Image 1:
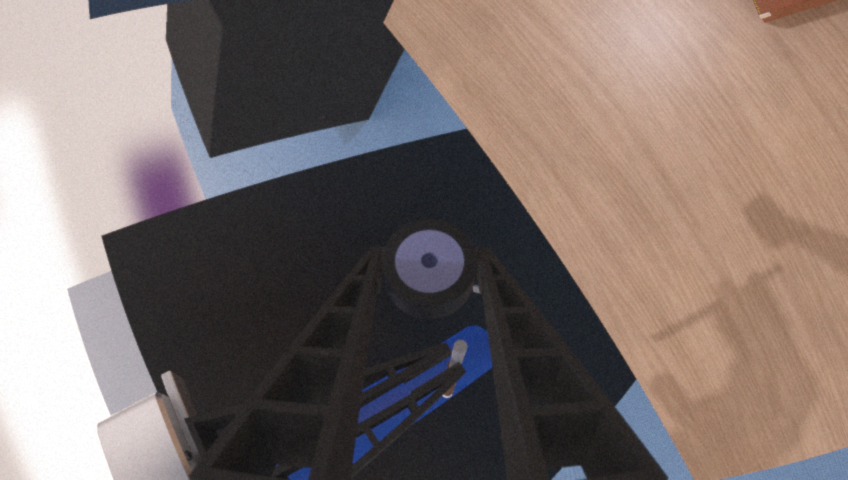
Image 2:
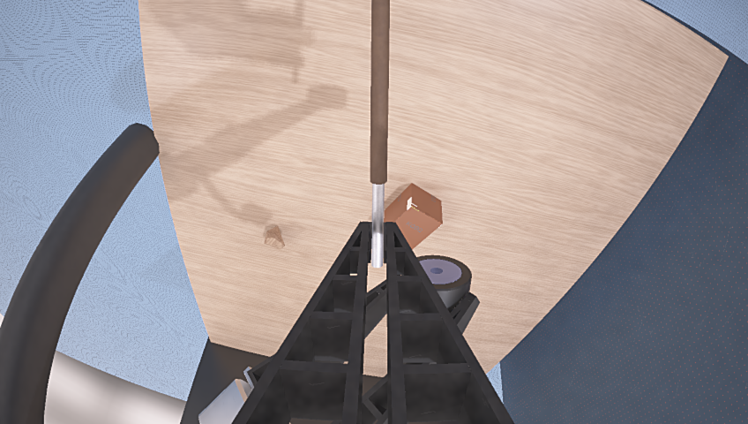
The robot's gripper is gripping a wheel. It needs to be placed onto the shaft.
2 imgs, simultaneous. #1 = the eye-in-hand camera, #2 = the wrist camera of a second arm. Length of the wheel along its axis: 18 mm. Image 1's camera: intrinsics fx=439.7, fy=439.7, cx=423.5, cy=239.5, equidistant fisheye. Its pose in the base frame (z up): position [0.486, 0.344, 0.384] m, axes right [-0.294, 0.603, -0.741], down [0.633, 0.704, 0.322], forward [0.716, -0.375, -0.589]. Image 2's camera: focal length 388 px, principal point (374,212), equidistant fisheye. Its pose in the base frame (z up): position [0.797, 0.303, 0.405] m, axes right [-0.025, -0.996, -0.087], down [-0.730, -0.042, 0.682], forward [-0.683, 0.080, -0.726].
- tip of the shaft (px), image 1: (460,346)
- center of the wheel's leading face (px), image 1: (429,277)
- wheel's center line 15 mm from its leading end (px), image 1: (429,263)
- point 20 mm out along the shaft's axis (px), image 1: (464,334)
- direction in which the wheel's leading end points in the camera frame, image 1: [0.01, 0.46, 0.89]
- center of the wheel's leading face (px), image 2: (436,270)
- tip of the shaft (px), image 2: (377,265)
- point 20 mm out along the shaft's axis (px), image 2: (376,297)
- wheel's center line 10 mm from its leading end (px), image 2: (435,286)
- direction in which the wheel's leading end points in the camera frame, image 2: [0.01, -0.93, -0.36]
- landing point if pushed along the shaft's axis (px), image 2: (437,261)
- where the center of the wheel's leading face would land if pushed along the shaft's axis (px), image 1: (429,282)
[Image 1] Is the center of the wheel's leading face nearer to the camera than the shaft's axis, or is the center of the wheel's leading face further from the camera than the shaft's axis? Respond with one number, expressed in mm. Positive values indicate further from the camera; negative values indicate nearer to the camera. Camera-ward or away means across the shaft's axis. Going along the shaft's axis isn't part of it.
27.8
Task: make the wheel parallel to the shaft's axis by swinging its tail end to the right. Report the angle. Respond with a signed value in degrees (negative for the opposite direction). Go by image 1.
0
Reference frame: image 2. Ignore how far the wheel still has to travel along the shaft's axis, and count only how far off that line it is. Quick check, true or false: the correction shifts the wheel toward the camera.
True
